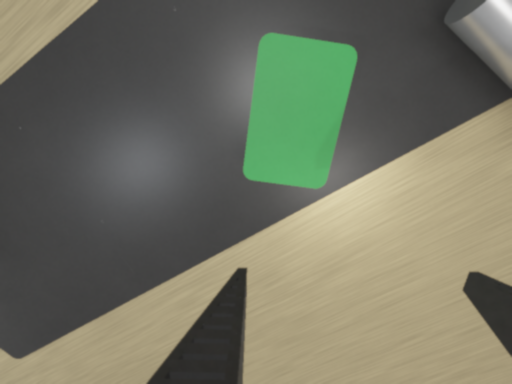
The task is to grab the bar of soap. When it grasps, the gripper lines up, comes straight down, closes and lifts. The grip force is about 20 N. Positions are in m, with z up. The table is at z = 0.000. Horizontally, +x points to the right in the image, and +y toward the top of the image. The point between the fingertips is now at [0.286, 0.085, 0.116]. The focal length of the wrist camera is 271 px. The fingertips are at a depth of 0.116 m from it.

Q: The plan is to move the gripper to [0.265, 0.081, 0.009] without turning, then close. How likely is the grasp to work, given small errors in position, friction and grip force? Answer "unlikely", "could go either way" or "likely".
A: unlikely
